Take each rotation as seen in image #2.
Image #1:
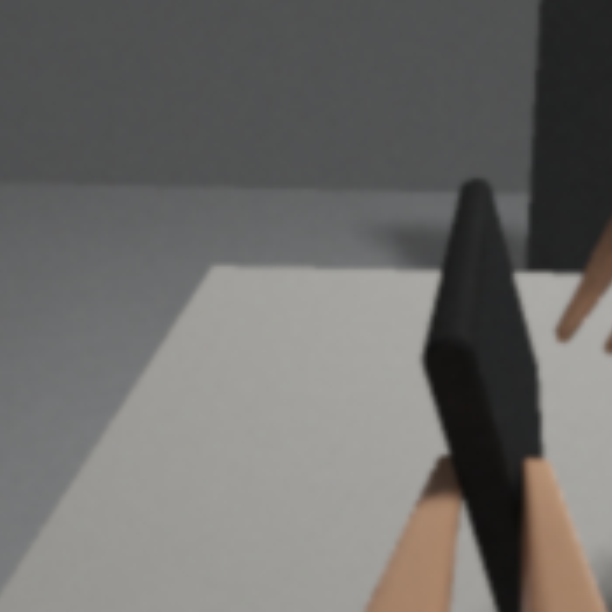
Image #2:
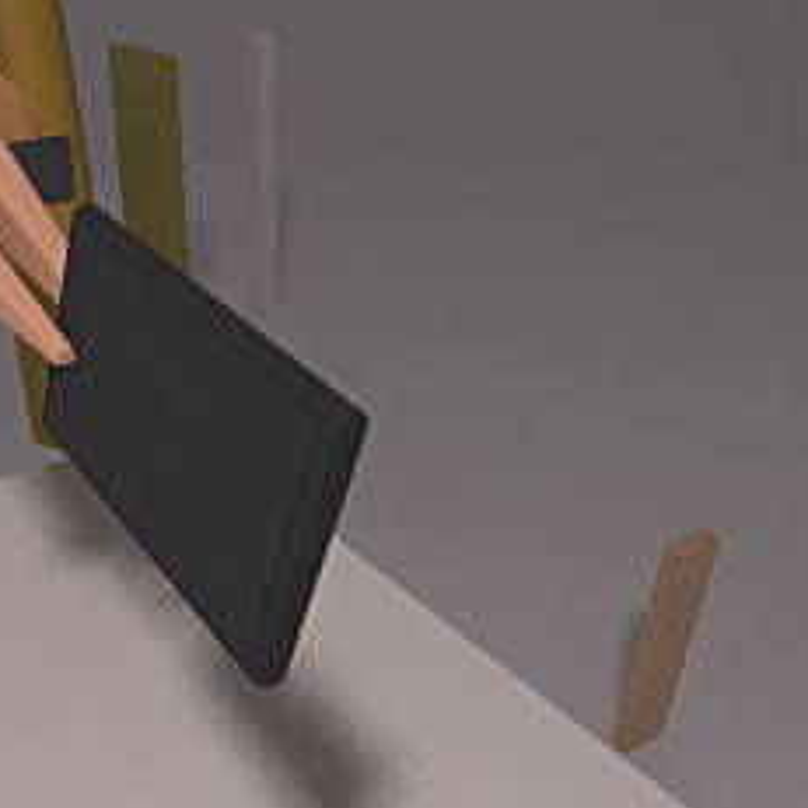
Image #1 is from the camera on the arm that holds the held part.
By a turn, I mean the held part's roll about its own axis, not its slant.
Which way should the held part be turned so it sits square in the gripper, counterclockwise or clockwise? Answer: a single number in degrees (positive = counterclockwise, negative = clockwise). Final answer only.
17
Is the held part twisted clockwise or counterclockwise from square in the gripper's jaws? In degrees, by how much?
Clockwise, 17°
